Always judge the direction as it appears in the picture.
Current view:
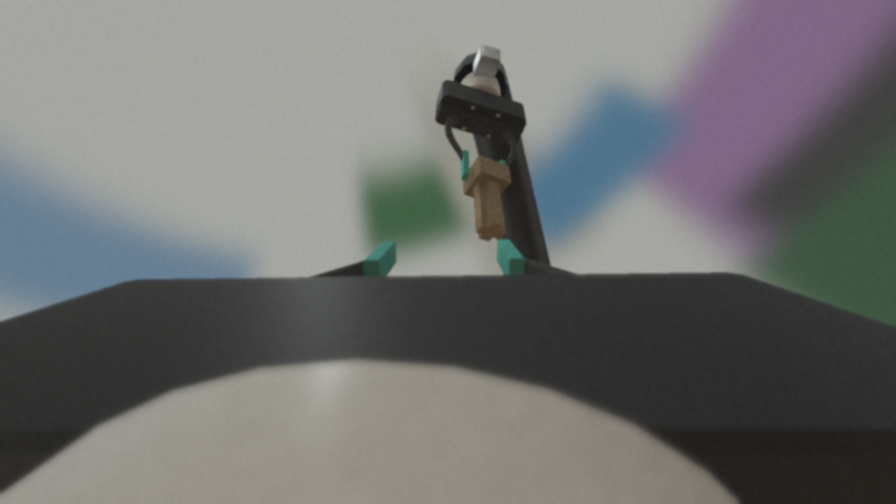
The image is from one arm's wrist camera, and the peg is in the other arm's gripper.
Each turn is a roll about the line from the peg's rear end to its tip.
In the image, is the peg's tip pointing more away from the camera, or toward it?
Toward
